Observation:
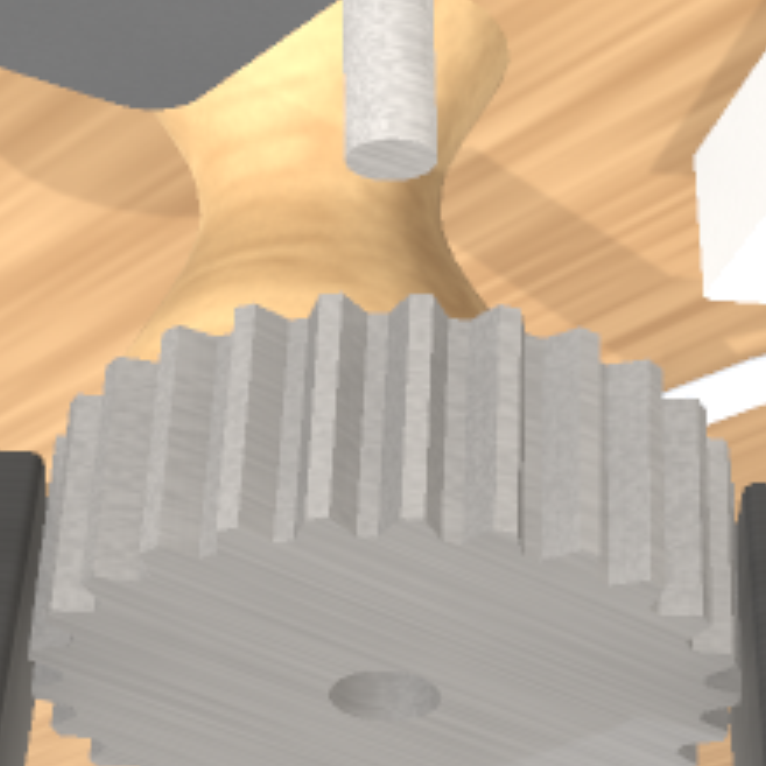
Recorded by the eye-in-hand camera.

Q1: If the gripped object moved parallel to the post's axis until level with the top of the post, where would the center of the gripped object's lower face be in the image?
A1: (386, 126)
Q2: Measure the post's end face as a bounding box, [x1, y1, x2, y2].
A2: [345, 138, 437, 180]
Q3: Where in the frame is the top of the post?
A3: (391, 160)
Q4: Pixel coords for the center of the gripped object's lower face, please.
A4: (394, 486)
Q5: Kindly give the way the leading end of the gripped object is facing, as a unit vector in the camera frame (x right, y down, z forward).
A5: [0.02, -0.83, 0.55]
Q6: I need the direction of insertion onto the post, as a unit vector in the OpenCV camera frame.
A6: [-0.03, -0.92, 0.39]
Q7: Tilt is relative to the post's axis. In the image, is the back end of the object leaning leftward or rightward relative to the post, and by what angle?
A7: Leftward, 3°
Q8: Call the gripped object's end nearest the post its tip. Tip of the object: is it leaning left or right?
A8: Right.
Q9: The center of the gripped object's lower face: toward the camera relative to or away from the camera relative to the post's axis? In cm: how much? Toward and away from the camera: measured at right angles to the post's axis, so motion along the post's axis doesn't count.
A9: 0.4 cm toward
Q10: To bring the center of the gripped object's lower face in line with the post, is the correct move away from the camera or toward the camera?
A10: away
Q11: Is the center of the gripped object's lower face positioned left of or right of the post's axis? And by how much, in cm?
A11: 0.0 cm
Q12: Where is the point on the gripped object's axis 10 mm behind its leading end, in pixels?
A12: (386, 658)
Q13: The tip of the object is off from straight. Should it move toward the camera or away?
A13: toward
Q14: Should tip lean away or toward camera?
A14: toward
